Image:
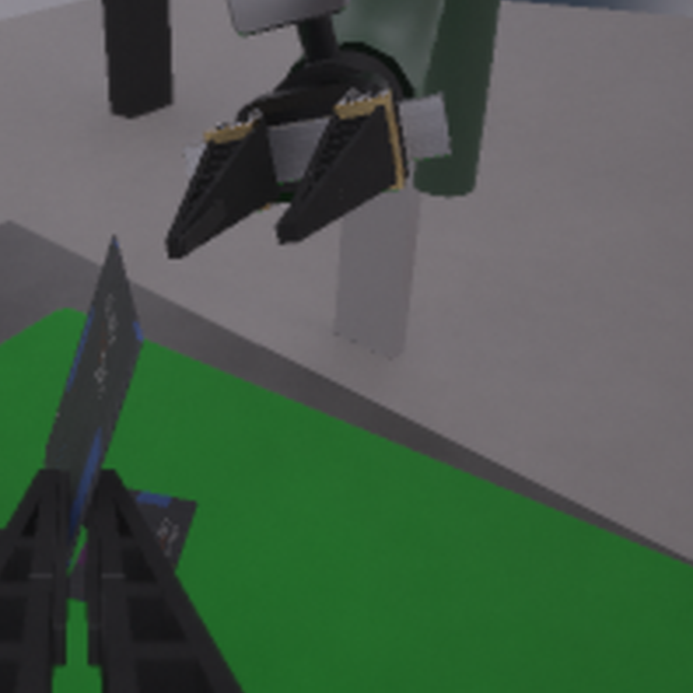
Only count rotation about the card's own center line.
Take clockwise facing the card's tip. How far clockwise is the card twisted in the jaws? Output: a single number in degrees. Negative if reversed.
-17
